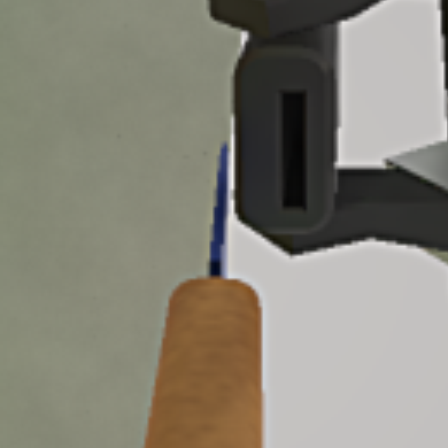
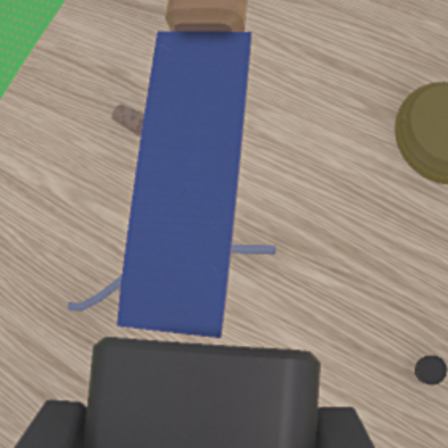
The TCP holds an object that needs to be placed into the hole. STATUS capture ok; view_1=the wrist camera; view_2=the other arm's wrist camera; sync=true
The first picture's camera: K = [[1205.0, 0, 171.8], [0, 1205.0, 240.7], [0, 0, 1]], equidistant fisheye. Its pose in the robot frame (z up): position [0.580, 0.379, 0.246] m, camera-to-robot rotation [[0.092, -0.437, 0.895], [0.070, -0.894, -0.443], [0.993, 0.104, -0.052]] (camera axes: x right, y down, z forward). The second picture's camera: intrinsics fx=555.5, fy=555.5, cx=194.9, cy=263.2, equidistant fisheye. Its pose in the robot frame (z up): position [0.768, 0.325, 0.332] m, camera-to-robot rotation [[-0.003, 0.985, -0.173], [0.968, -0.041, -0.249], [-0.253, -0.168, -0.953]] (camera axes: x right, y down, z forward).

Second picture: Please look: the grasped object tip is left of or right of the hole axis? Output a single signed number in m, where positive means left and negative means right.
+0.005
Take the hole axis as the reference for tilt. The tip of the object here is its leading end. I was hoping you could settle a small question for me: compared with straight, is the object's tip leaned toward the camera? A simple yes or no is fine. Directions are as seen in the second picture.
No
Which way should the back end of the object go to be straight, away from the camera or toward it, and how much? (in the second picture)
Away from the camera, 5.2 degrees.
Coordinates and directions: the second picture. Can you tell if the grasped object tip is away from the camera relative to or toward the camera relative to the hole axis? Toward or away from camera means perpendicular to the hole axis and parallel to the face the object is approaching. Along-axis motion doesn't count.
away
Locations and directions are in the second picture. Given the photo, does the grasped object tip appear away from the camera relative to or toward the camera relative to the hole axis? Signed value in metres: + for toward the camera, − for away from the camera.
-0.012
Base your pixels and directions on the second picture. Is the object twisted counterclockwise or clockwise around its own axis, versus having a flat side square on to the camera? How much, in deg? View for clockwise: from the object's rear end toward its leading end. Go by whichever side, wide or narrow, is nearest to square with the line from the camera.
clockwise, 13.0°
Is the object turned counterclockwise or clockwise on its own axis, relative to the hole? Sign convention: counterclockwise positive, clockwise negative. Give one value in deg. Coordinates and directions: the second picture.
-1.8
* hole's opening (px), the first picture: [292, 153]
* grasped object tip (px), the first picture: [224, 195]
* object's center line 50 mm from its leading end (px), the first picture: [216, 310]
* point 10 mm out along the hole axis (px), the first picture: [289, 172]
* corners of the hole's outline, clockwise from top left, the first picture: [280, 94], [303, 94], [303, 210], [281, 210]
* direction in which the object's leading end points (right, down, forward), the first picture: [0.06, -0.33, 0.94]
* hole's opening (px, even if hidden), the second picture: [197, 346]
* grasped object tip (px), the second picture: [168, 332]
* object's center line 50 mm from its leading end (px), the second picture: [201, 58]
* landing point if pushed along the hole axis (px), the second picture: [166, 348]
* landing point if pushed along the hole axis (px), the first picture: [226, 190]
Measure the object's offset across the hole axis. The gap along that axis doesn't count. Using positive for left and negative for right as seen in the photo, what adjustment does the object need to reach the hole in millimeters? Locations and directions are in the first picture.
-9 mm
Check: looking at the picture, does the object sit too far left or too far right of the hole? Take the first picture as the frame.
Too far left
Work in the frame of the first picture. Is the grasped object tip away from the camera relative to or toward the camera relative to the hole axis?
away
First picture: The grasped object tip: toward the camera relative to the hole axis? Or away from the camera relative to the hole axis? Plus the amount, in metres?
away, 0.009 m
